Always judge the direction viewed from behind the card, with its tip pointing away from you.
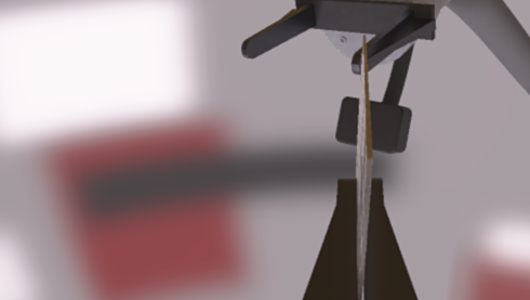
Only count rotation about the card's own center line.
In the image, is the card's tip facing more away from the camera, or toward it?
away

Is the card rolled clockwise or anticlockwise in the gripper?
clockwise

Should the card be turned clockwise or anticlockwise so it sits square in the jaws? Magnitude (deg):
3 degrees anticlockwise
